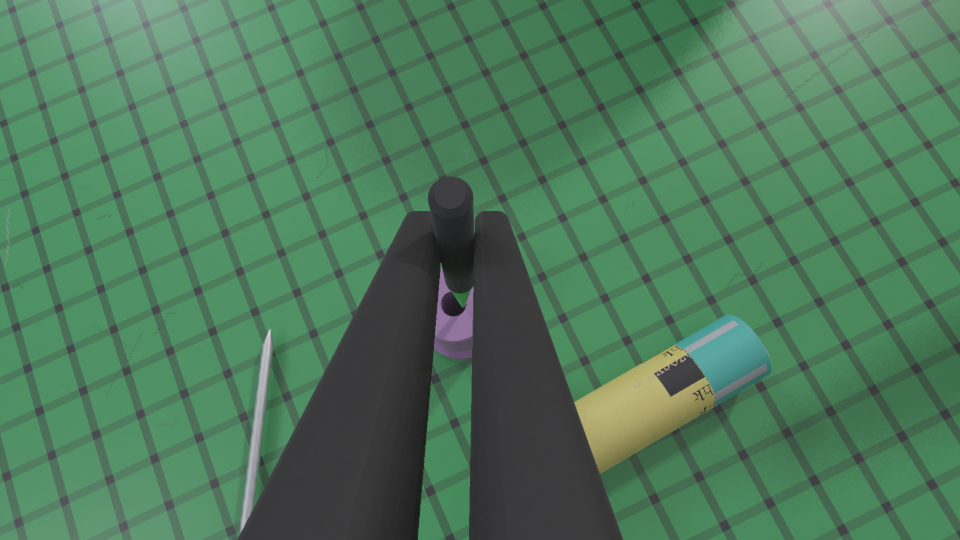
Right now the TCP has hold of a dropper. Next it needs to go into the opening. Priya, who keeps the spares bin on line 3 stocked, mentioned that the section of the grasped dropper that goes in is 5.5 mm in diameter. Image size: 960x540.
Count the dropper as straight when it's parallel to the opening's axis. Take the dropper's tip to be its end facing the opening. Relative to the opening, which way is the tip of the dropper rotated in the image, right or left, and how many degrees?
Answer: Left, 3 degrees
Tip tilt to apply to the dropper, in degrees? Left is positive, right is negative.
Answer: -3°
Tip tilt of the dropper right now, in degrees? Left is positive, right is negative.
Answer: +3°
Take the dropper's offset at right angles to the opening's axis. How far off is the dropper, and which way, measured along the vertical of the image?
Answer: 0.7 mm toward the bottom
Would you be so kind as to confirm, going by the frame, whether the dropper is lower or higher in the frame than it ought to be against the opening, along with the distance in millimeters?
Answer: Lower, 0.7 mm
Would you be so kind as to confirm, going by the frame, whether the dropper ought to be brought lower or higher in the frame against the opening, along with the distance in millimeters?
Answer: Higher, 0.7 mm
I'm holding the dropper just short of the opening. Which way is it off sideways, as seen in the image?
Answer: Right.
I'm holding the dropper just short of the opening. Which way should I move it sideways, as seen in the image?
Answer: Left.
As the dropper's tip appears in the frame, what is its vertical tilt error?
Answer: Tip tilted down
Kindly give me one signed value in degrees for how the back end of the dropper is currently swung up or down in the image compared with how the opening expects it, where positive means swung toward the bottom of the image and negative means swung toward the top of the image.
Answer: -4°
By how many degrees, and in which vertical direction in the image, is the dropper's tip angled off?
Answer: 4° down
